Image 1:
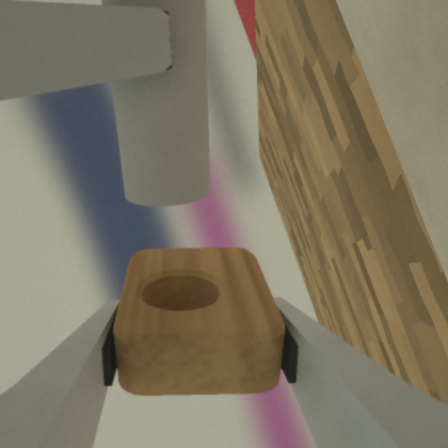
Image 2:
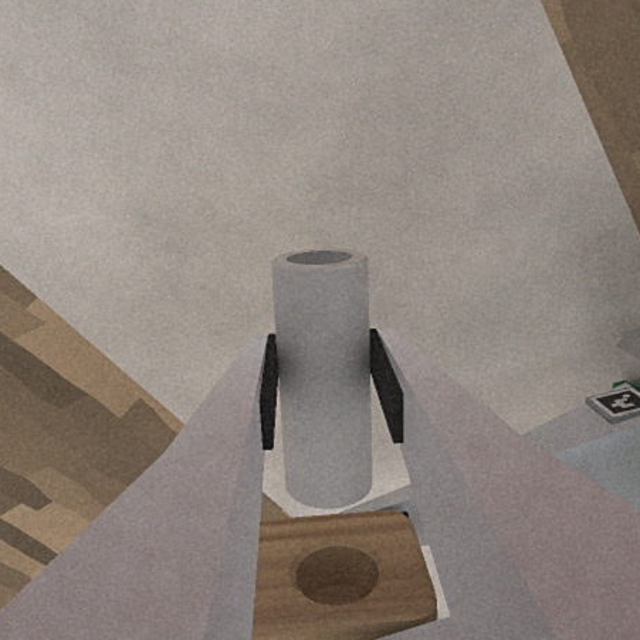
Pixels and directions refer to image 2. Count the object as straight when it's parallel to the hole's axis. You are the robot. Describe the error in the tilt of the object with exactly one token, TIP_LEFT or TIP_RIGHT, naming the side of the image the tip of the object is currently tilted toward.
TIP_LEFT
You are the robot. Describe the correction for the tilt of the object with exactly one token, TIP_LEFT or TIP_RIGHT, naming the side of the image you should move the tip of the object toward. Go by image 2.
TIP_RIGHT
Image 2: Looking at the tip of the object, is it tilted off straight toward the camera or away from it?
Away
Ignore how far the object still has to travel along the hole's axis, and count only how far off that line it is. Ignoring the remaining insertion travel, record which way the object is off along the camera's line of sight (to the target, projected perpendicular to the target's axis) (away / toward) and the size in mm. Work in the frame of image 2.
Toward, 2.9 mm
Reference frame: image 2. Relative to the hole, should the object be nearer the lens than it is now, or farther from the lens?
Farther
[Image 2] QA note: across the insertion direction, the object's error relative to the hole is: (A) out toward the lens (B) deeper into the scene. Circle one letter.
A
